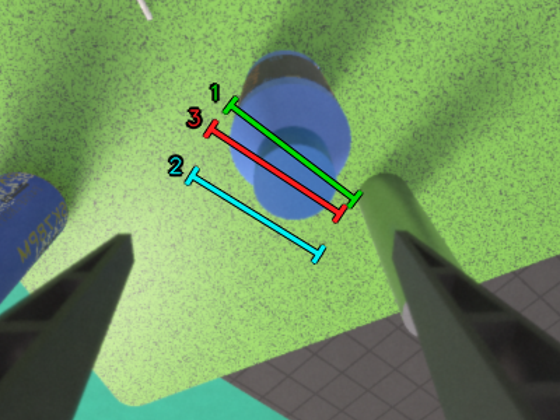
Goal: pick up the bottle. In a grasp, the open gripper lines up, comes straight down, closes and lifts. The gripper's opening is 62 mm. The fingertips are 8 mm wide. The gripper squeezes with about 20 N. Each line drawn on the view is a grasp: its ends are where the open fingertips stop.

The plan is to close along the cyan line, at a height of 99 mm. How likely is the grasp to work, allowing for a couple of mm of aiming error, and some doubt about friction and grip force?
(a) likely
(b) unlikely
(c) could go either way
b
